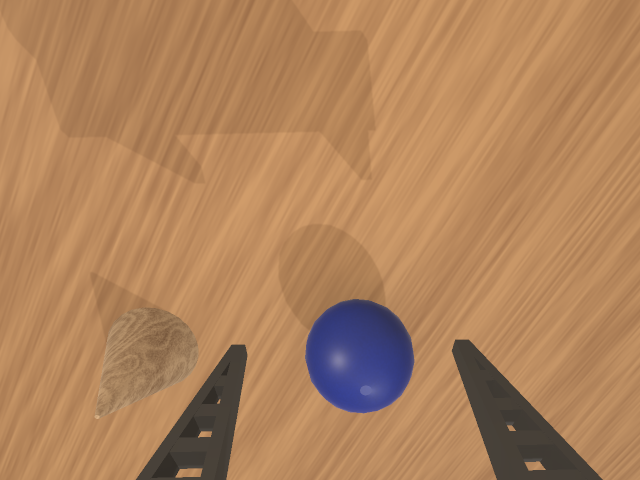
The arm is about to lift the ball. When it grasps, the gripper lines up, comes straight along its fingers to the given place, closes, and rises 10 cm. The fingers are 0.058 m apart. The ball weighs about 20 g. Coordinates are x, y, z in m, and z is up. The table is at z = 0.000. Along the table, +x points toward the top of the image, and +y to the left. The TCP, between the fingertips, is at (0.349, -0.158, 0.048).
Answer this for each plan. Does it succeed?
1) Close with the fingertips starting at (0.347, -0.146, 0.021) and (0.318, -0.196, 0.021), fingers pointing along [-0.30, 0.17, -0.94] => Yes.
